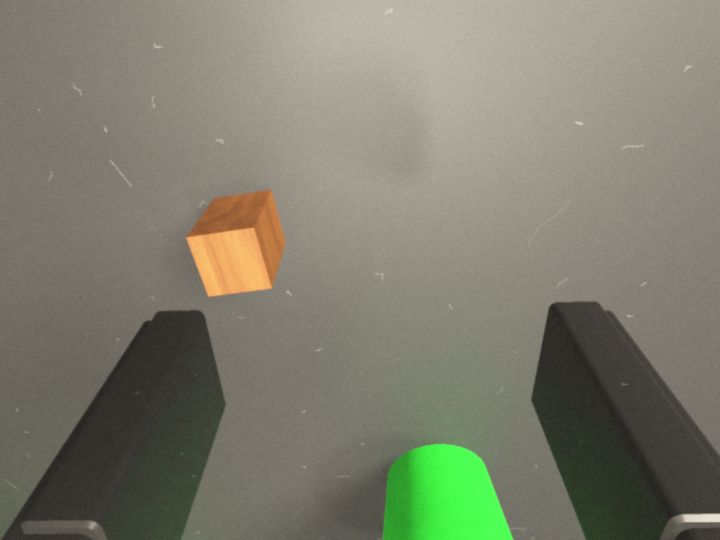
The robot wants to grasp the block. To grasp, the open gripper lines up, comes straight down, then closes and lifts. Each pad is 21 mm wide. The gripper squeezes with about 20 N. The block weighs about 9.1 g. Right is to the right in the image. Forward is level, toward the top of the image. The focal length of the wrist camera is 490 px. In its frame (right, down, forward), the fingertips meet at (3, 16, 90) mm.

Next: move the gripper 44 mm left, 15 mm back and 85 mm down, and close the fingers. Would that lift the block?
Yes.

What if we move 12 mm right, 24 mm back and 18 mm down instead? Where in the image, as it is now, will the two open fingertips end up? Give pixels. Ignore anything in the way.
(299, 388) and (547, 383)

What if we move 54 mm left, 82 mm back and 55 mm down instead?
(141, 430) and (301, 428)

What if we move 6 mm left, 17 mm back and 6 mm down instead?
(210, 404) and (488, 399)

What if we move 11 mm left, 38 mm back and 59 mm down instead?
(248, 329) and (428, 326)

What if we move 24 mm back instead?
(233, 449) and (517, 445)

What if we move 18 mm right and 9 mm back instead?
(317, 397) and (626, 391)

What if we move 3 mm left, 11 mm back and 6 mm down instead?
(218, 381) and (506, 375)
